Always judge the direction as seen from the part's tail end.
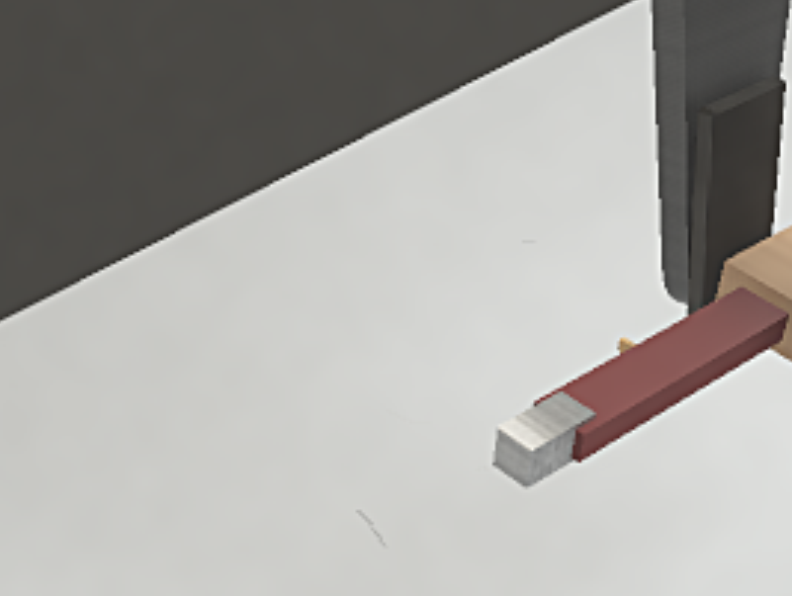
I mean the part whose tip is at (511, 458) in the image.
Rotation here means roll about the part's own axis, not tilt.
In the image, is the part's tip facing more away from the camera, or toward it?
toward
